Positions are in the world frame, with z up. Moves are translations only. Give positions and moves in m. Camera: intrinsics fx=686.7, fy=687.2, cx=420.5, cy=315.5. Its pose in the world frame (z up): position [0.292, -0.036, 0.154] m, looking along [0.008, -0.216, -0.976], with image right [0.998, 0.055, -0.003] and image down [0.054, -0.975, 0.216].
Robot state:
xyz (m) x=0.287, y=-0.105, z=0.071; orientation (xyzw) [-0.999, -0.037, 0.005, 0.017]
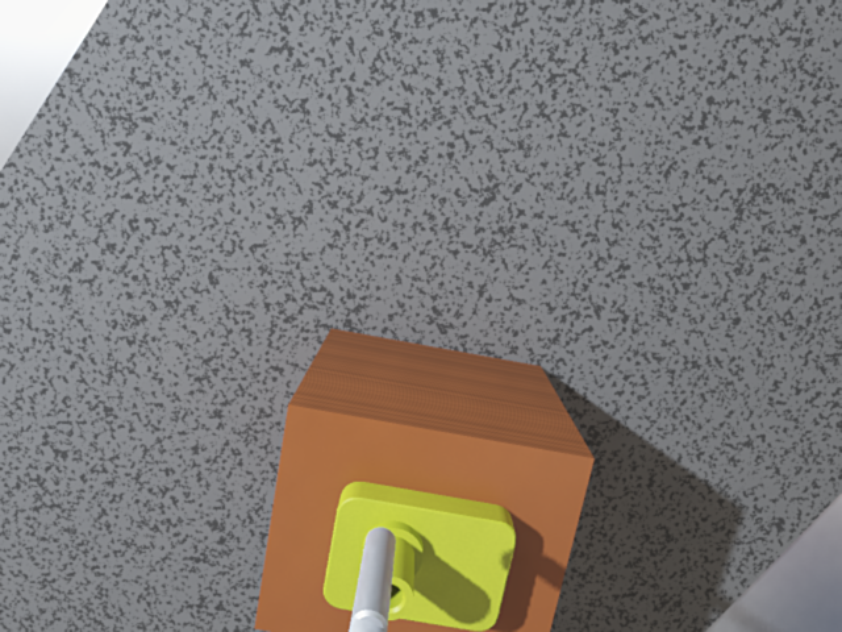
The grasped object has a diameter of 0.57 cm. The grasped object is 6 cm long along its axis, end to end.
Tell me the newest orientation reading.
[-0.999, -0.037, 0.005, 0.017]
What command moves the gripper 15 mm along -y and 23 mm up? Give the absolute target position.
x=0.287, y=-0.120, z=0.094
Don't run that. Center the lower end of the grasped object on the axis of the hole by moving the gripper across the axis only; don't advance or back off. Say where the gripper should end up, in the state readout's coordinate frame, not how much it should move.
x=0.289, y=-0.125, z=0.071
